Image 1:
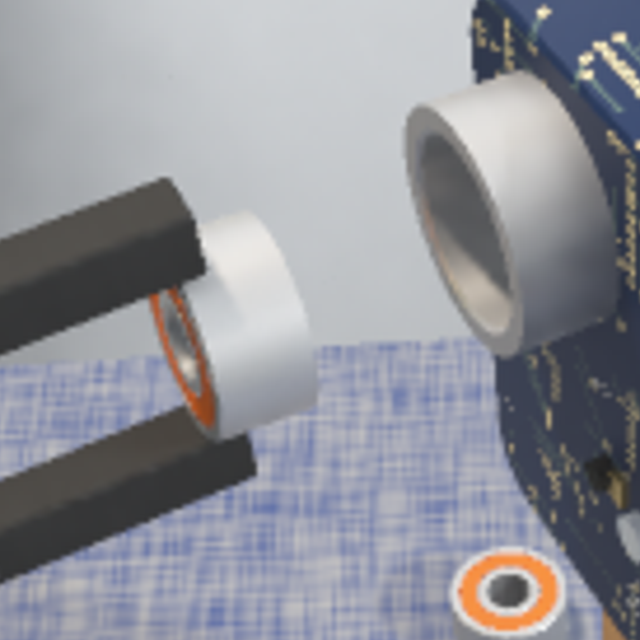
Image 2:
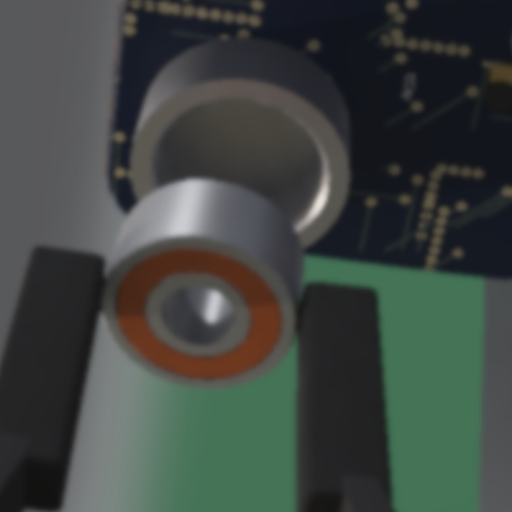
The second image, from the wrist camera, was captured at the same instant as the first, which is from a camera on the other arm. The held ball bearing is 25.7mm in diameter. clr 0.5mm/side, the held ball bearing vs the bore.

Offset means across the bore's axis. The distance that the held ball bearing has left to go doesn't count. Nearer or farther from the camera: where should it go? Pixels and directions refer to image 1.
farther

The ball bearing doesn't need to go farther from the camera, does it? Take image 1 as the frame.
Yes, it does.
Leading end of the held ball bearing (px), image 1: (276, 311)
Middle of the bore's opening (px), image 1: (461, 233)
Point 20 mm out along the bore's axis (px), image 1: (320, 286)
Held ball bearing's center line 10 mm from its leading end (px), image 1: (201, 336)
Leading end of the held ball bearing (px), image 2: (211, 258)
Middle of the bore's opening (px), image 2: (239, 175)
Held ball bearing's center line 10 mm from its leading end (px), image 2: (201, 303)
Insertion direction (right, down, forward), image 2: [0.01, -0.41, 0.91]
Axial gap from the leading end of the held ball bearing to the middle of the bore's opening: 27.3 mm
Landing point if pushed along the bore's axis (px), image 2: (227, 153)
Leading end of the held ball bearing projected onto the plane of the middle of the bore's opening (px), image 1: (473, 237)
